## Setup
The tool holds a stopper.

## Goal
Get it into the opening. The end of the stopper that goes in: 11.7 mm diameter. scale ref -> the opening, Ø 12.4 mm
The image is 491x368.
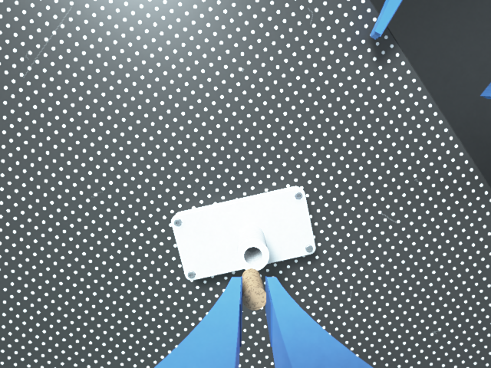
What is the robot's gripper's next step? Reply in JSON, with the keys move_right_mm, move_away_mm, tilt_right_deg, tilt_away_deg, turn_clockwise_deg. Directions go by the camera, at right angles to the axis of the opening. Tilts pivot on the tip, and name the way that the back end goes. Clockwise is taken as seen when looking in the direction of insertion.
{"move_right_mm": 2.6, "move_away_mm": -1.4, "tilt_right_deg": -2, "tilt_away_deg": 1, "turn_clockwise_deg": 0}
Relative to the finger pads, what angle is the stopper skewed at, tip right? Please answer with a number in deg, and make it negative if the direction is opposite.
-3
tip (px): (251, 277)
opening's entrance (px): (253, 255)
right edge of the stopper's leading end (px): (260, 275)
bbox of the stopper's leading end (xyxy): [242, 268, 260, 285]
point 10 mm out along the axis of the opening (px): (253, 261)
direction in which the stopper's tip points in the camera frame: [-0.06, -0.11, 0.99]
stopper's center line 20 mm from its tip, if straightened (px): (252, 294)
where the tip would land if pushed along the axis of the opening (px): (249, 258)
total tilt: 2°
